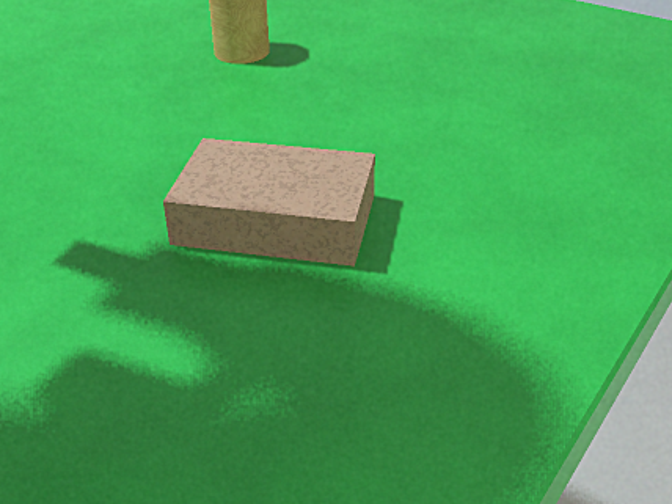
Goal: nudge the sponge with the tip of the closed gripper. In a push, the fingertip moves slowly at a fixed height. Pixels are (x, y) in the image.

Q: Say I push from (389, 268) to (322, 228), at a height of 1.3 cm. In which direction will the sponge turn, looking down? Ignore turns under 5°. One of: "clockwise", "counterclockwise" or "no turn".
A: no turn
